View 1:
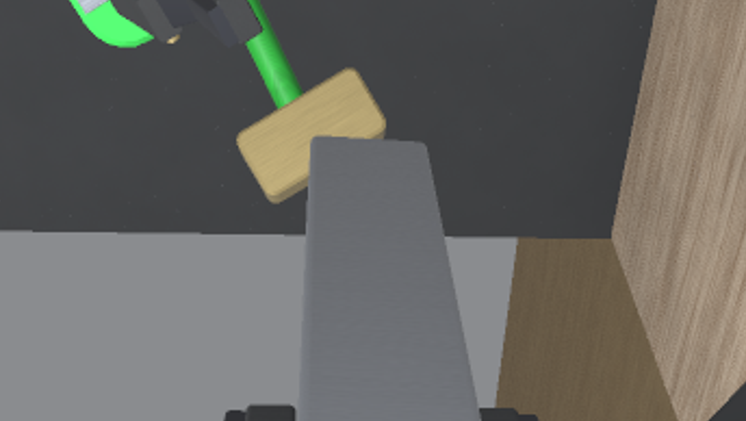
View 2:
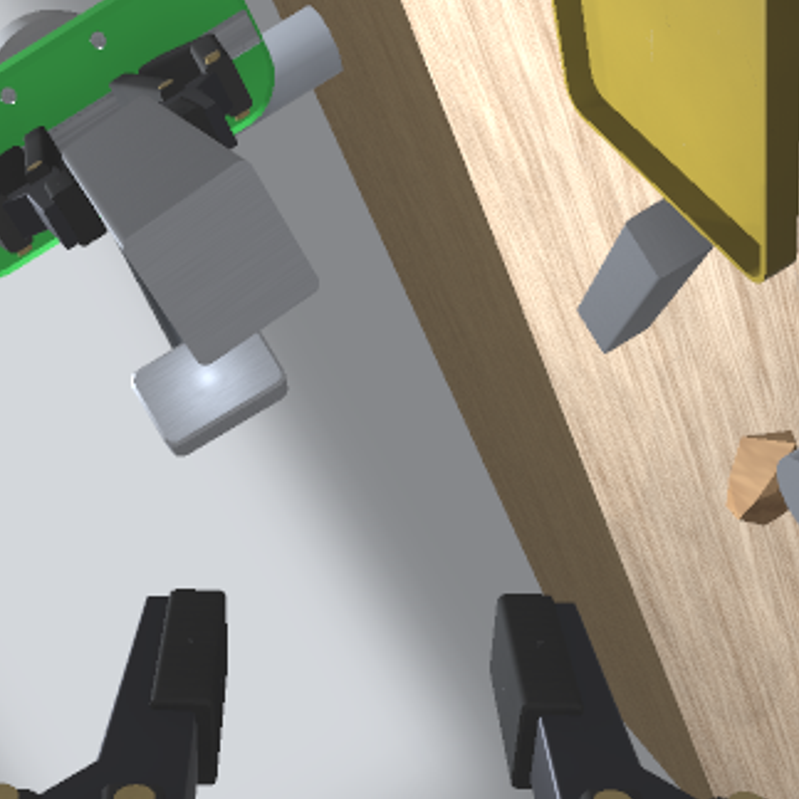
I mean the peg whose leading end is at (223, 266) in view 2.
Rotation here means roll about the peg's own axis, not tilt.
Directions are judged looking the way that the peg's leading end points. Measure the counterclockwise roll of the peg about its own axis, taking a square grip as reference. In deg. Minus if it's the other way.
-2.9
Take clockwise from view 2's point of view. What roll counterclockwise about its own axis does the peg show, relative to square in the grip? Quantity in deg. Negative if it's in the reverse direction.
2.9
